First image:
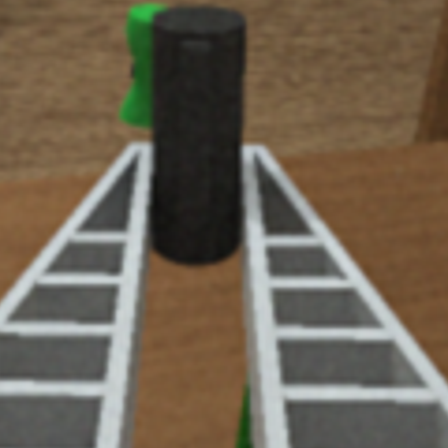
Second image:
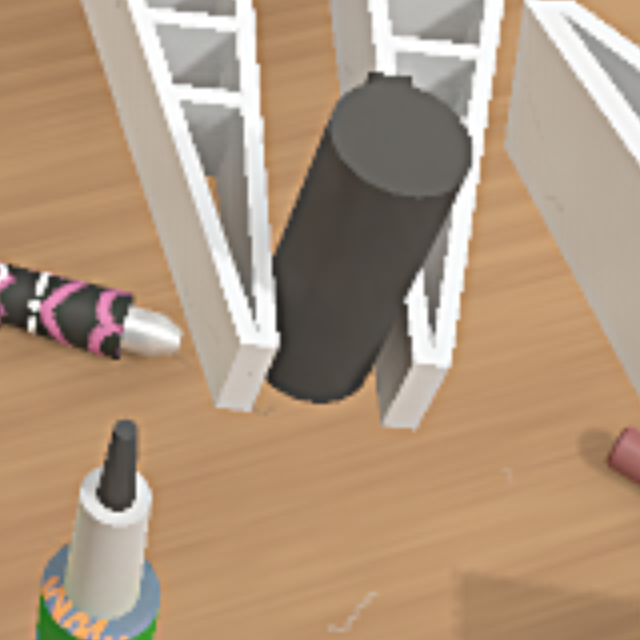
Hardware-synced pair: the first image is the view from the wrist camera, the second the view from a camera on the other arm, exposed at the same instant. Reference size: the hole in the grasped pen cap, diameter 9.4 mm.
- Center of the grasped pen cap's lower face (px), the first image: (195, 245)
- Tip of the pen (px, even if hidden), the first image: (312, 223)
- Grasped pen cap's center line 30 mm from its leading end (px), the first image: (198, 48)
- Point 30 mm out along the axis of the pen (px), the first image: (345, 45)
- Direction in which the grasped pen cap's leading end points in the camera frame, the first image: [-0.01, 0.93, 0.37]
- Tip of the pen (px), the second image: (126, 429)
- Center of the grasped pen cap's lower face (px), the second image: (307, 348)
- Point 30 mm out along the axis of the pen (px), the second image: (157, 226)
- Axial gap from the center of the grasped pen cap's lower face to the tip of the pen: 0.1 cm
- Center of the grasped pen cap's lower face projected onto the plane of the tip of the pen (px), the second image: (305, 353)
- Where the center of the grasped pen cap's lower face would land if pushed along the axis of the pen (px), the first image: (194, 249)

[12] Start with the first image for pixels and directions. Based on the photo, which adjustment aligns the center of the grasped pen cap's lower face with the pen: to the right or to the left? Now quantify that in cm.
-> Right, 1.7 cm

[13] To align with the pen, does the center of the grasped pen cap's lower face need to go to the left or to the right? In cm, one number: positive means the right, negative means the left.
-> 1.7

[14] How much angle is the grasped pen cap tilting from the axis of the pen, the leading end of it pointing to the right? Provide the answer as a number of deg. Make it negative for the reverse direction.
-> 6

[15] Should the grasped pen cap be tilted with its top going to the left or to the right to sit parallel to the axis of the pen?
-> Right

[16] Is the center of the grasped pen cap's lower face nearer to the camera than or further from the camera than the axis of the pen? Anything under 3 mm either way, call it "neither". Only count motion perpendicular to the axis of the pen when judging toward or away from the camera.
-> Nearer

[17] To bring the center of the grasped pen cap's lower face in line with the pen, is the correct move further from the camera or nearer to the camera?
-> Further

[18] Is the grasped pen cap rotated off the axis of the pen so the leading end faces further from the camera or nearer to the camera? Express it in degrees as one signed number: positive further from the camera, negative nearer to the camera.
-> -4

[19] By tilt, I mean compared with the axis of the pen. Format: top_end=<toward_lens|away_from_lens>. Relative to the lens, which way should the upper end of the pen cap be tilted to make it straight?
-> top_end=toward_lens
